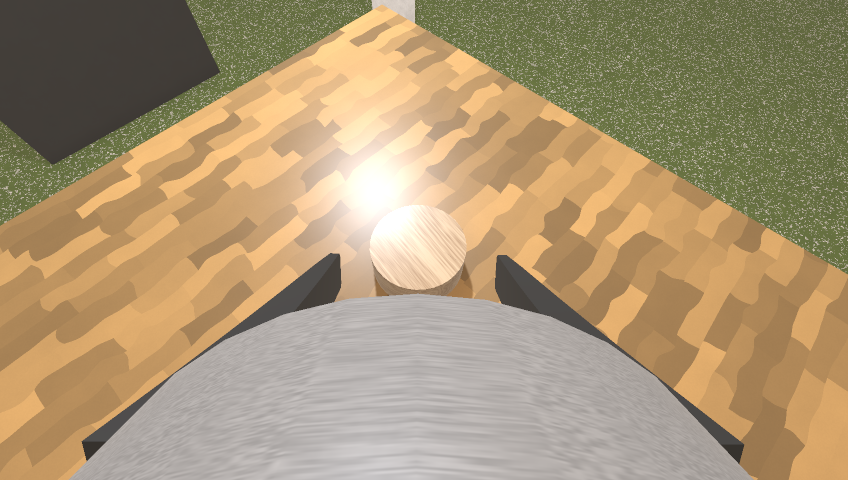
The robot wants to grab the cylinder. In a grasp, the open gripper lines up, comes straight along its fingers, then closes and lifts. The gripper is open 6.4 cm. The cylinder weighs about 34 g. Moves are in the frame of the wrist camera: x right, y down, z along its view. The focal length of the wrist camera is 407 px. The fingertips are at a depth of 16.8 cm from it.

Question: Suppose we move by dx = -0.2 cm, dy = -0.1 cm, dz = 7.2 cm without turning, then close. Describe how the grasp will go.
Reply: It's held firmly, and lifts cleanly.

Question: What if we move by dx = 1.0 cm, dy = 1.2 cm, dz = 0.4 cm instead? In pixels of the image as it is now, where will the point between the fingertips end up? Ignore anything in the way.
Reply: (441, 297)

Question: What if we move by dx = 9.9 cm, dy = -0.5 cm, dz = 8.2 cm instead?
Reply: (580, 252)

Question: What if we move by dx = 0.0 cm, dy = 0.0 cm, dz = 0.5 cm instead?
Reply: (418, 269)

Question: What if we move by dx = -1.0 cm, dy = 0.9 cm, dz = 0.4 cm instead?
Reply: (395, 291)

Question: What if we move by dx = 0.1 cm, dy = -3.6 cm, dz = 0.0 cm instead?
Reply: (419, 183)

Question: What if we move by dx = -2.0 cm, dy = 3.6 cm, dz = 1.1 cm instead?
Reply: (374, 350)

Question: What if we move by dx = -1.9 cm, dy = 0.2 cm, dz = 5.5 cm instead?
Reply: (384, 266)

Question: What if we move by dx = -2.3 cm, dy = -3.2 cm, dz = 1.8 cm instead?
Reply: (369, 198)
